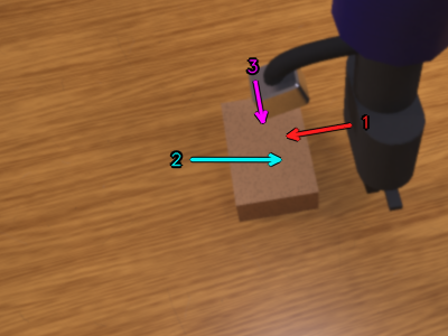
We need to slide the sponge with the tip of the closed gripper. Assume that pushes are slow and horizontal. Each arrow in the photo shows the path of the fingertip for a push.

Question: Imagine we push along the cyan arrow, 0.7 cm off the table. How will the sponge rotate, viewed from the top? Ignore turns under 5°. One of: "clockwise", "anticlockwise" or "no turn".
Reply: no turn
